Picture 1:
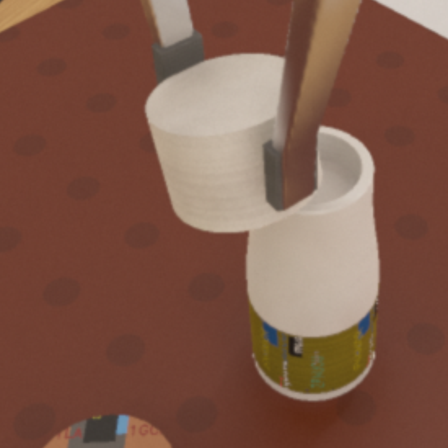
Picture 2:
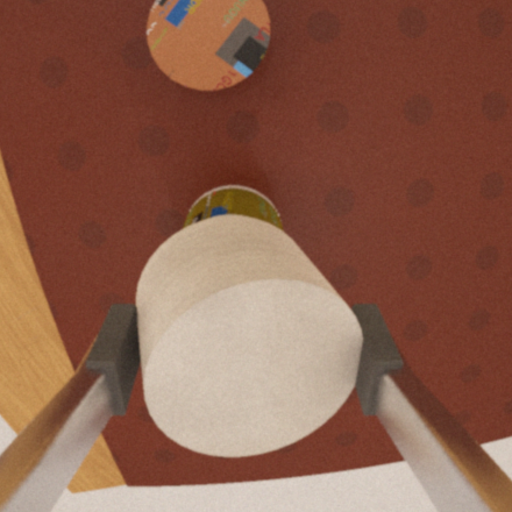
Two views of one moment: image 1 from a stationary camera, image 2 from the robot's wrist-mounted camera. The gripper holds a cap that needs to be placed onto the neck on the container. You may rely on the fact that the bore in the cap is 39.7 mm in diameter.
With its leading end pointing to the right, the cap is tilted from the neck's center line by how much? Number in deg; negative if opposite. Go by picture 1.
8

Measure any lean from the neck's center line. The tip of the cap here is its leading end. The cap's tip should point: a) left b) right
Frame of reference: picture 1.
a

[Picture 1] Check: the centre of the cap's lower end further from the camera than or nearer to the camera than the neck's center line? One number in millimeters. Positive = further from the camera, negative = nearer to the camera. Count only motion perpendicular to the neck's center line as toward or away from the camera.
-13

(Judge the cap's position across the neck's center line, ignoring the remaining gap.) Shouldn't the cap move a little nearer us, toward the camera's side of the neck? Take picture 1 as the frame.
No

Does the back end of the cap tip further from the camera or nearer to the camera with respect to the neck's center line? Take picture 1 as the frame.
Further
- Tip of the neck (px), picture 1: (311, 166)
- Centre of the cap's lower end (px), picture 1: (247, 185)
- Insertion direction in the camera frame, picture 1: [-0.02, 0.75, 0.66]
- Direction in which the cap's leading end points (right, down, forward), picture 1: [0.13, 0.85, 0.51]
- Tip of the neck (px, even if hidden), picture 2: (226, 357)
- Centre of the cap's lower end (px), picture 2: (225, 299)
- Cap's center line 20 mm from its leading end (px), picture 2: (245, 347)
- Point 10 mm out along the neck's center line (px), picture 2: (225, 380)
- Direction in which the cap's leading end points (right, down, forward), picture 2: [-0.24, -0.42, 0.88]
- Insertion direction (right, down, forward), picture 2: [0.00, -0.43, 0.90]
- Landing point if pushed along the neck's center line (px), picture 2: (226, 286)
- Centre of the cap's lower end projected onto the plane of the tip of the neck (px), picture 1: (248, 201)
